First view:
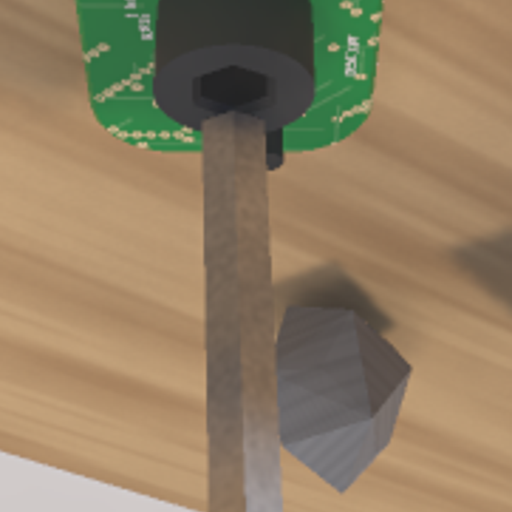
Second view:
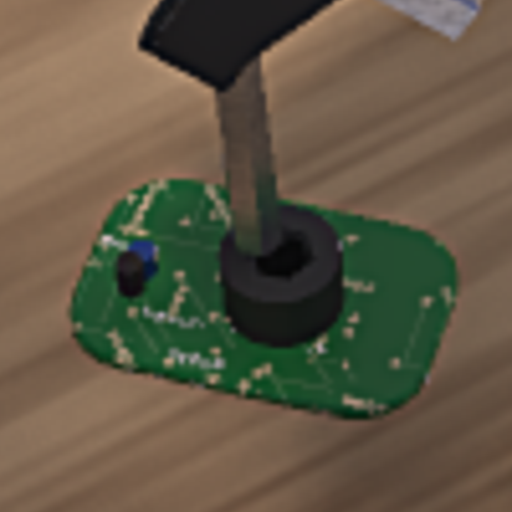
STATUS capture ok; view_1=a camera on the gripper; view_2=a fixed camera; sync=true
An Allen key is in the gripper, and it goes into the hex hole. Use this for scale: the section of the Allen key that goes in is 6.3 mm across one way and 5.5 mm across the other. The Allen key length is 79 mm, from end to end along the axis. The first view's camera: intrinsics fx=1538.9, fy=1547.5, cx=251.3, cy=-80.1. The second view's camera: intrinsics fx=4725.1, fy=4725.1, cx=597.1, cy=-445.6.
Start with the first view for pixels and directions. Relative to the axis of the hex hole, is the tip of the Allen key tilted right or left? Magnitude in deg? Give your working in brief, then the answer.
Tip at x=233, y=126
30 mm back along its center line: x=244, y=465
If it were straight, that would be at x=230, y=463
The difference has a component of 13.9 px right
At about 13.14 px/mm, that's 13.9 / 13.14 = 1.1 mm
Its rear end leans asin(1.1 / 30) = 2° that way, so its tip points left
Answer: left, 2°

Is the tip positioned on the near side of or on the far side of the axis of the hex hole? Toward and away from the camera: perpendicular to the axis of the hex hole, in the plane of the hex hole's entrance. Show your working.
The first view: tip at x=233, y=126, hex hole at x=234, y=92
The second view: tip at x=258, y=238, hex hole at x=280, y=253
Let g be the gap along the axis, d the offset away from the first view's camera, and s the offset to the right in the first view
s ≈ 0.0 mm
In the first view it looks 3.0 mm out along the axis: 0.83 g + 0.56 d = 3.0
In the second view it looks -2.4 mm across the axis (right is positive): -0.92 d - 0.39 s = -2.4
Solving: g = 1.9 mm, d = 2.6 mm
Answer: far side

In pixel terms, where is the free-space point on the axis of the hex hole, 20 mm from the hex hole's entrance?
x=232, y=303

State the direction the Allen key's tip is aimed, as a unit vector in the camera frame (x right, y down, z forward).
[-0.04, -0.77, 0.63]

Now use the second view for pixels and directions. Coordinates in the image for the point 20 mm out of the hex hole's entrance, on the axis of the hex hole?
x=270, y=142

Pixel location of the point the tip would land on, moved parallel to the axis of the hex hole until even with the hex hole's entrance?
x=259, y=248

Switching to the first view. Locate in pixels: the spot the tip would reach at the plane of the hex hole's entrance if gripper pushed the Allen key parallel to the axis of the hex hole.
x=233, y=108
